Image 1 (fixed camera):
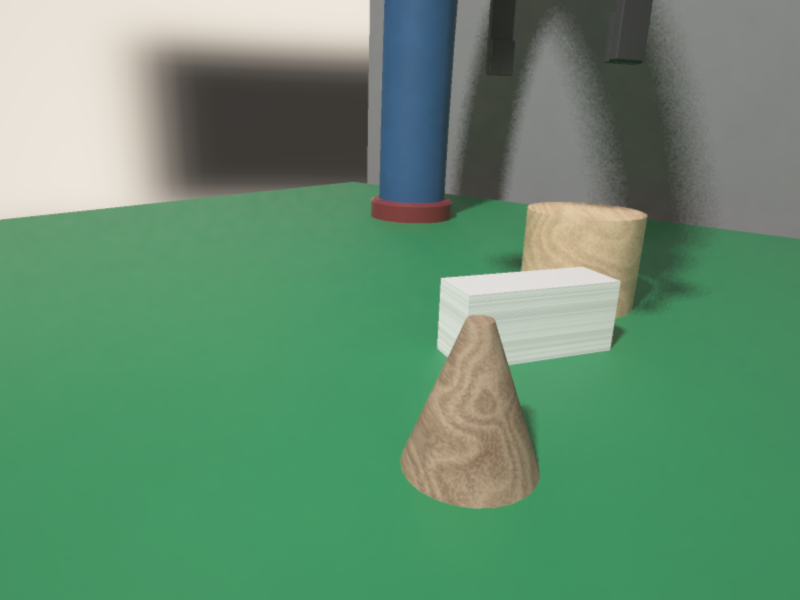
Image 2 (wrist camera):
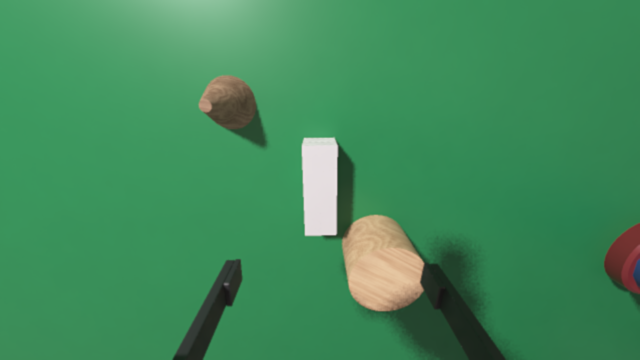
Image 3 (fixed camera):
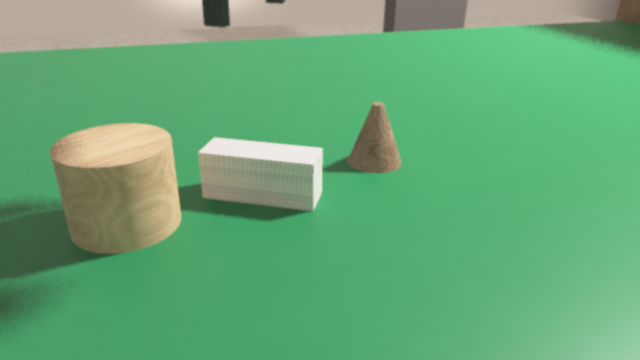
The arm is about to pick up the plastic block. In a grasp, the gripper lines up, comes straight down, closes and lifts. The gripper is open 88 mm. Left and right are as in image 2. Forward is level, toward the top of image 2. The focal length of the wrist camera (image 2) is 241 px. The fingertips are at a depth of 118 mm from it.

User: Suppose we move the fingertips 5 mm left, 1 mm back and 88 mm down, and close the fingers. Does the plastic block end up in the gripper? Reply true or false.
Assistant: false
